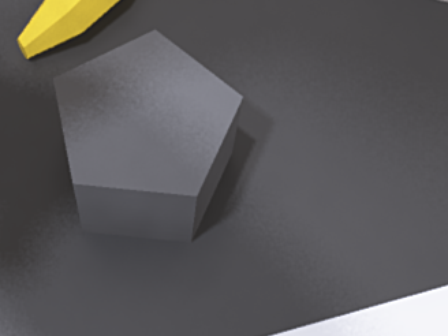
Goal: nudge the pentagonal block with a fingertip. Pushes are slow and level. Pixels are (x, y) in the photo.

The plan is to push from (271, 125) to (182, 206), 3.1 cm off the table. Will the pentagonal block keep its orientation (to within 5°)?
No.
